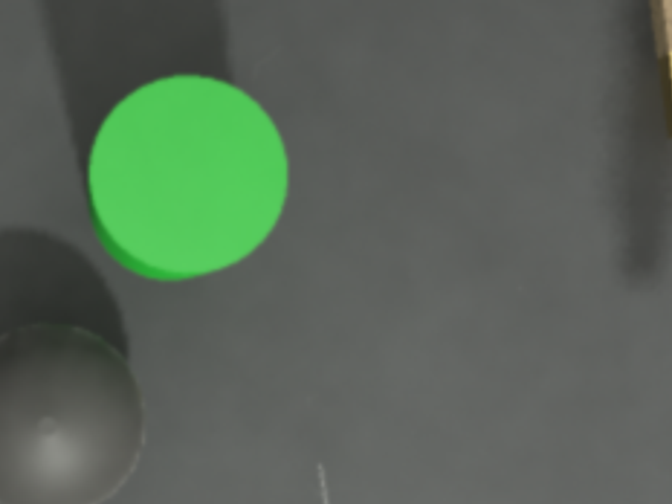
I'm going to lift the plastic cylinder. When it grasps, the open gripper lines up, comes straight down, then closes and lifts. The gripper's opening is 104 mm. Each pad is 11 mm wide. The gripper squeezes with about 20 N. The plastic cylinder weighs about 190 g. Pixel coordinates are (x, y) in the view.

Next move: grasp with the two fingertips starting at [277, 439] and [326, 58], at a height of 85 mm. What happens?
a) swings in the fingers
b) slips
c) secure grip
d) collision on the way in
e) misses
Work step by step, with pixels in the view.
Way in: clear.
Between the pads: nothing. They close 3 mm to the side of it.
Answer: e
